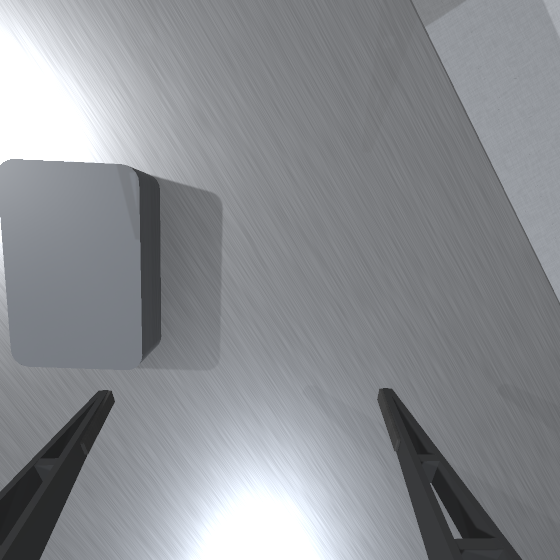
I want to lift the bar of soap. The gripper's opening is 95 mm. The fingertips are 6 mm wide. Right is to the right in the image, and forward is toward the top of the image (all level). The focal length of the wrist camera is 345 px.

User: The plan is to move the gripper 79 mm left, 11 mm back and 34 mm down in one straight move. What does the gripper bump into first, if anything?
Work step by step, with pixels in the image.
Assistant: Path of the gripper's tip: (246, 394) to (79, 383)
Height above the table: 64 mm to 30 mm
Nothing is in the way.
Answer: Nothing

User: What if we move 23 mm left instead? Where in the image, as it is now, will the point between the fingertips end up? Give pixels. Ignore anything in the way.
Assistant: (182, 395)

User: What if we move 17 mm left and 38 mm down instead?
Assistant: (217, 355)

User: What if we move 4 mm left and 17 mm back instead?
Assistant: (235, 437)

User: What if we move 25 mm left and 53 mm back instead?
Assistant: (183, 524)

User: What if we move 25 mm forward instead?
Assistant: (245, 328)

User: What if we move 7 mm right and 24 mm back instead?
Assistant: (266, 455)

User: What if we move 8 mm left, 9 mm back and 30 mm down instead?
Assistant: (234, 380)
